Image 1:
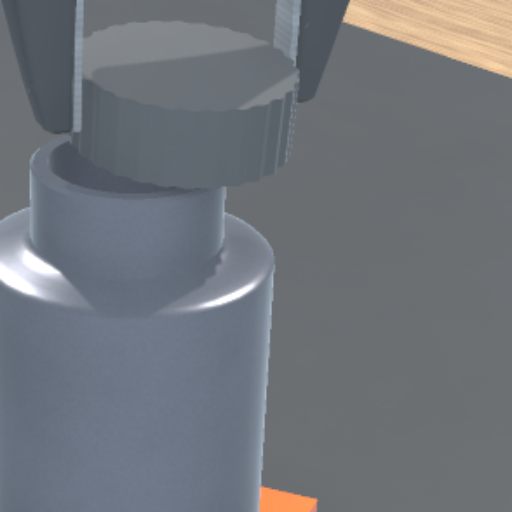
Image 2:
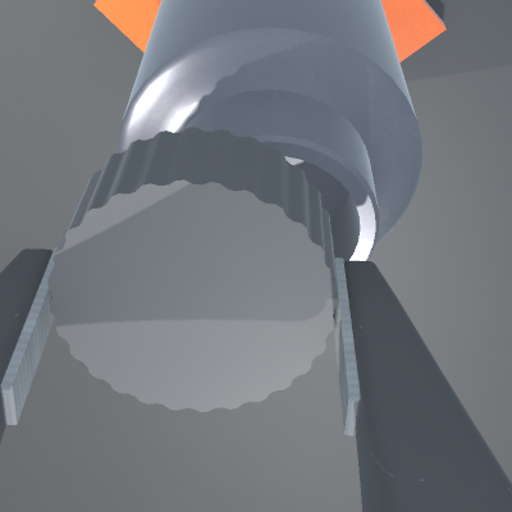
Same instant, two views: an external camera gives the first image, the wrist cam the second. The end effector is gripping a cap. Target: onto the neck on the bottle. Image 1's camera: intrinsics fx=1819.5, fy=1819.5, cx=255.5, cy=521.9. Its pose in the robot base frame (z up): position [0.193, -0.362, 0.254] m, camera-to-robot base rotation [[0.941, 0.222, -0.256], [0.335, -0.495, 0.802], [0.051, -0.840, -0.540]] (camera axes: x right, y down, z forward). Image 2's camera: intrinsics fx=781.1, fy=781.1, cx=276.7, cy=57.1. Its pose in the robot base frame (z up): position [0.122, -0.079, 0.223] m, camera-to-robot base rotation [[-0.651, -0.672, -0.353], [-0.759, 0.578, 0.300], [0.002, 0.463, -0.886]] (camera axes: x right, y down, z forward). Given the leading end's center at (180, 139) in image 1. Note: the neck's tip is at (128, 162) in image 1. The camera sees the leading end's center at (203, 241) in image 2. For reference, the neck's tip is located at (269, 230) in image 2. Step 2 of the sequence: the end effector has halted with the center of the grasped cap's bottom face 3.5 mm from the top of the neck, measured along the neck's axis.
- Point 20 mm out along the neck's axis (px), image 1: (129, 72)
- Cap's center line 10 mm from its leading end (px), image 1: (183, 96)
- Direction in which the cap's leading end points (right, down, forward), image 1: [-0.10, 0.80, 0.59]
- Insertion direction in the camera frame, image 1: [-0.05, 0.84, 0.54]
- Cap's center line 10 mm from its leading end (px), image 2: (197, 276)
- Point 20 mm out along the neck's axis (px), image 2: (268, 307)
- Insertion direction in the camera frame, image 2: [0.00, -0.46, 0.89]
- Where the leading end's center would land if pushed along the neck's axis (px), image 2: (204, 229)
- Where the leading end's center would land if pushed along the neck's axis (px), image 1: (179, 154)

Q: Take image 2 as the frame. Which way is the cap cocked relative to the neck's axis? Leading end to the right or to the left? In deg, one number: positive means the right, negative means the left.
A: 1

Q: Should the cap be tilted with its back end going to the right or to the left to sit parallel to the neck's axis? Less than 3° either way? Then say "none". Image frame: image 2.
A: none

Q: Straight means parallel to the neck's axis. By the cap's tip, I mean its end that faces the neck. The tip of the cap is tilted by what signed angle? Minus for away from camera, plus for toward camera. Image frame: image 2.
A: -4°

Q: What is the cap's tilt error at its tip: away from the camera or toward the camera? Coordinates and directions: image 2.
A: The tip is off by 4° away from the camera.
